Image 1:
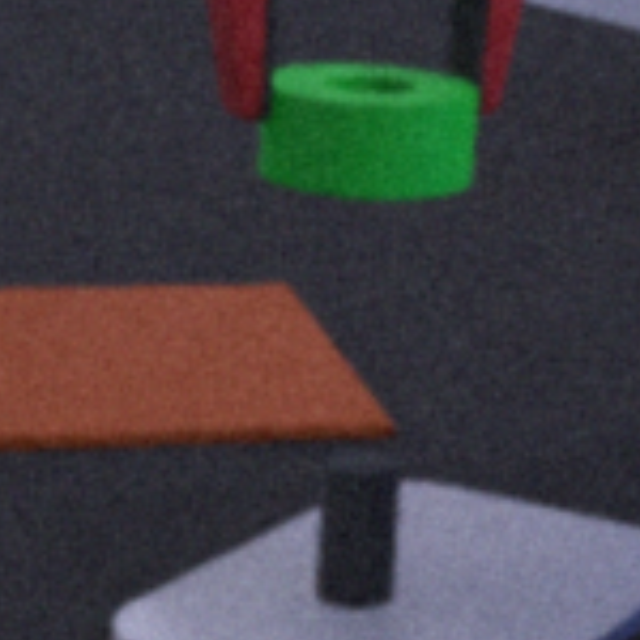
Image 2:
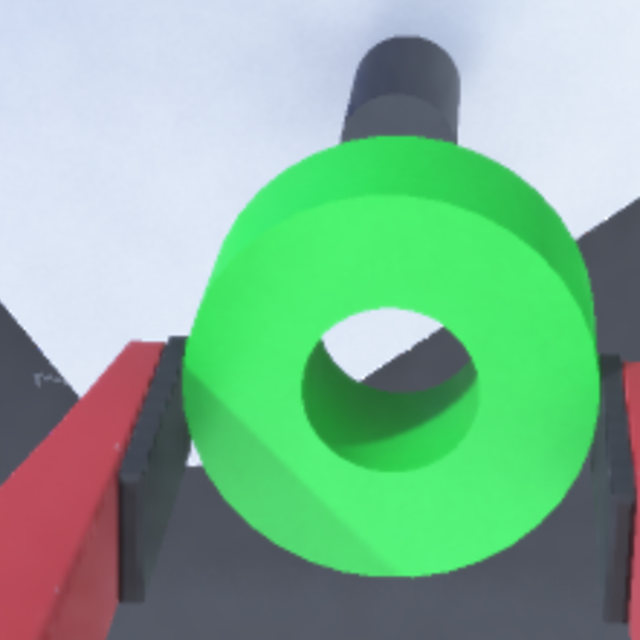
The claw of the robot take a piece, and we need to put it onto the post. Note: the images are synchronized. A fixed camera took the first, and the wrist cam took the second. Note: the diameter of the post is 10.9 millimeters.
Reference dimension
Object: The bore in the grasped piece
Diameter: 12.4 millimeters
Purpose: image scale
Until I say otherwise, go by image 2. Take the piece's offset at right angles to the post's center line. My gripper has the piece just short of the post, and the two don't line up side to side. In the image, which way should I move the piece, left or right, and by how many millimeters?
Left, 2.2 mm
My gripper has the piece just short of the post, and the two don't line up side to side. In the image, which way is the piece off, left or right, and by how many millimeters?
Right, 2.2 mm
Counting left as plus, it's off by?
-2.2 mm
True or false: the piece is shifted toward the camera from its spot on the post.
True
